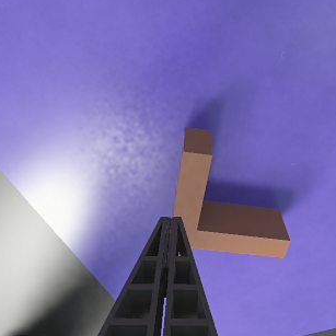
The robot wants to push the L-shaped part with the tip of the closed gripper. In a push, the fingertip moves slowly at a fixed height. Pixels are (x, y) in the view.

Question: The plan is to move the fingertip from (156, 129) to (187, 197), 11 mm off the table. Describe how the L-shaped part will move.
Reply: It slides along with almost no turn.
